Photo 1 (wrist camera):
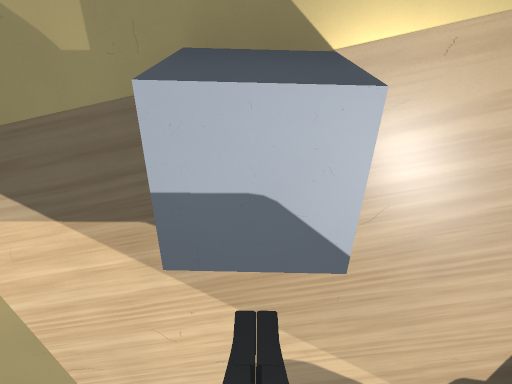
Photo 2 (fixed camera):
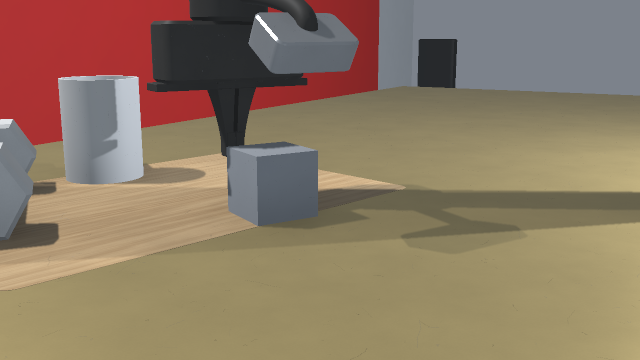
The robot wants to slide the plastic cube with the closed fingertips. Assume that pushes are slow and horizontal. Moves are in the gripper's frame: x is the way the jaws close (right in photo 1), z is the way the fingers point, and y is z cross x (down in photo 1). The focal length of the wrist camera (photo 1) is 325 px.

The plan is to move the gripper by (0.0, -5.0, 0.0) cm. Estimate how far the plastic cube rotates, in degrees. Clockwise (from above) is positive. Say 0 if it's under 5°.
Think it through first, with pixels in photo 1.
The push goes from (256, 322) to (258, 209).
In photo 1, it goes mostly up.
The center of mass is at (257, 150). Projected to the push's height, it's at (257, 165).
The push's line passes through the center of mass.
Pushing up, through the center of mass, slides it with almost no turn.
Answer: 0

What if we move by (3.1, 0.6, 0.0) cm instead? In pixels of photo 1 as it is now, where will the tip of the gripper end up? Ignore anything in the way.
(336, 332)

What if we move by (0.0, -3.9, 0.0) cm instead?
(256, 240)

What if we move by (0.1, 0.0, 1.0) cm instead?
(257, 301)
